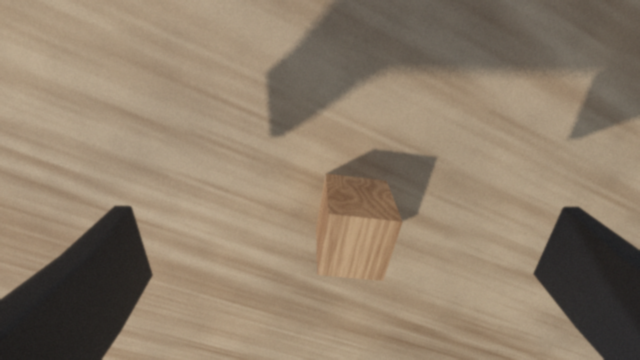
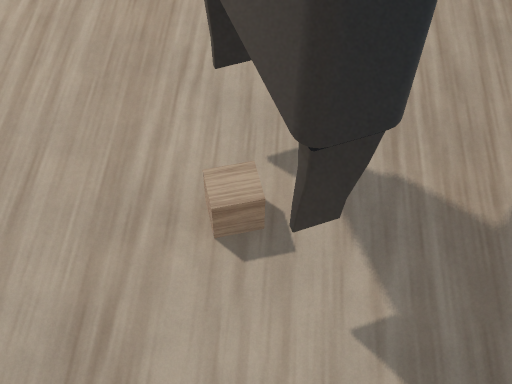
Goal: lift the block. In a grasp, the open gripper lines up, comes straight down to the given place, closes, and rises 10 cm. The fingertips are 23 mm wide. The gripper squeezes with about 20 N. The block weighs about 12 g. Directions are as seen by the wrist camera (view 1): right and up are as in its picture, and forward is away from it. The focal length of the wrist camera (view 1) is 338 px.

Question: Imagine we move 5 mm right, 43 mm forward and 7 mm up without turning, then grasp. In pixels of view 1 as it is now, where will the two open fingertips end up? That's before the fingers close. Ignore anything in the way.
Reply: (214, 204) and (485, 204)

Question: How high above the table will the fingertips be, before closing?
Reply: 11 mm

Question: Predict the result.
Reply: It's held firmly, and lifts cleanly.

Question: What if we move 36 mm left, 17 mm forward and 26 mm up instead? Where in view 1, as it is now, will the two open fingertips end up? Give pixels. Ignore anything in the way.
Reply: (55, 149) and (398, 151)

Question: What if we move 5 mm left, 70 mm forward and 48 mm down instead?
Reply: (210, 318) and (437, 317)

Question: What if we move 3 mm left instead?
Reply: (132, 243) and (536, 242)
